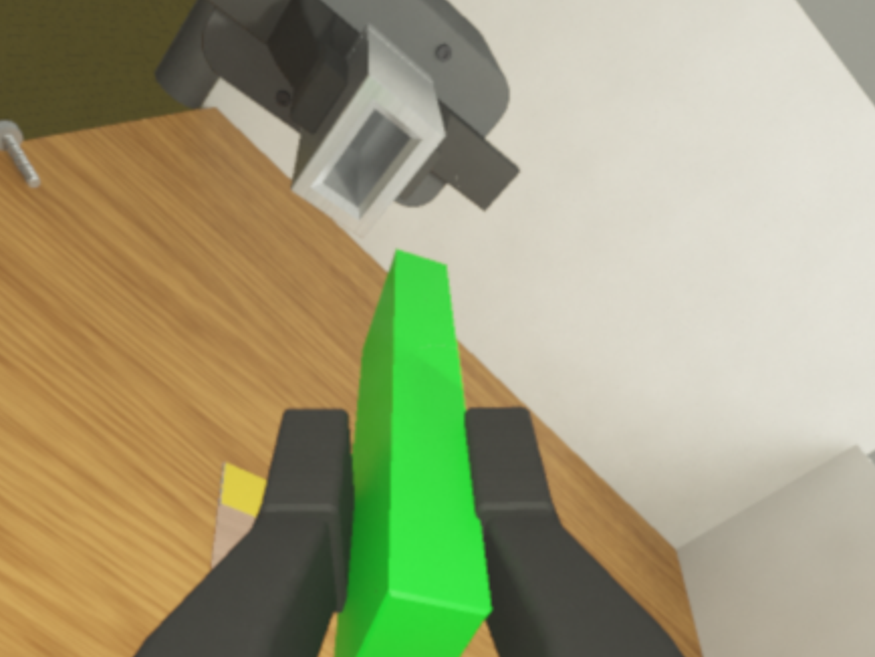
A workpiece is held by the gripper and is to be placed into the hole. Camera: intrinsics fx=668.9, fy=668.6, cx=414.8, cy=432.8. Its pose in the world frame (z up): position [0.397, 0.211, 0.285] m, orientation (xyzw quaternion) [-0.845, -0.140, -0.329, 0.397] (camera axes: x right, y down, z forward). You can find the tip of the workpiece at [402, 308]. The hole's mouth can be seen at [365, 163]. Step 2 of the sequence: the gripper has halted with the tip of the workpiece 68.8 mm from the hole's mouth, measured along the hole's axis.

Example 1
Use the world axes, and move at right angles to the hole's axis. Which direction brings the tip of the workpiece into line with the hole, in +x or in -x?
-x

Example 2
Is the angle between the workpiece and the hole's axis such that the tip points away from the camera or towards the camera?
Away

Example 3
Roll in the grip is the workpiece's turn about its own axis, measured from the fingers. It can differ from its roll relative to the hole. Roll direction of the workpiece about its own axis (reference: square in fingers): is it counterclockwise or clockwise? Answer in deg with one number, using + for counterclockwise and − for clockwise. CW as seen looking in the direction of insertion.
-19

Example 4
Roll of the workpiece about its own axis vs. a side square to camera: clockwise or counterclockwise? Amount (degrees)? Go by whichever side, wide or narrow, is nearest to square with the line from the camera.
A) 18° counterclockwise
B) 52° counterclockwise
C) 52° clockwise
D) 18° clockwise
D

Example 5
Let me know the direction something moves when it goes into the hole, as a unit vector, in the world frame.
[-0.07, 1.00, 0.03]

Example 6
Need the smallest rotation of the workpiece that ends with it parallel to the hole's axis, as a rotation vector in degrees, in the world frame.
[3, 0, 6]

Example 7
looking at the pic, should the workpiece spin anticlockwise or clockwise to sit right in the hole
clockwise

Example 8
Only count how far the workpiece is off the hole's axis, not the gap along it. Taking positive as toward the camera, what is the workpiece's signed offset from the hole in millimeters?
+1.1 mm

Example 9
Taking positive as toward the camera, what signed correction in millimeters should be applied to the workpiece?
-1.1 mm

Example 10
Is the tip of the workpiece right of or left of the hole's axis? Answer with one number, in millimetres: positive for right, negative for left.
6.5

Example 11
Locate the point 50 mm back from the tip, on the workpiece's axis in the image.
[402, 494]

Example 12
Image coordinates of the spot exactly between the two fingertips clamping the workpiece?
[406, 460]

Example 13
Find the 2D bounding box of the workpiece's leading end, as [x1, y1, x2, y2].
[362, 247, 447, 362]

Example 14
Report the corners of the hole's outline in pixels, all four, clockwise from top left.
[374, 110], [412, 140], [357, 211], [321, 186]

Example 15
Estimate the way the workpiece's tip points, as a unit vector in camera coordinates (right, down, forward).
[-0.01, -0.61, 0.79]

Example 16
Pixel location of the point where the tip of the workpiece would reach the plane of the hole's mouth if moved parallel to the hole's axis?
[391, 158]

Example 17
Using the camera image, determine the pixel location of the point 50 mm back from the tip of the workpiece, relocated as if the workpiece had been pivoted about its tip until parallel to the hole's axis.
[419, 523]
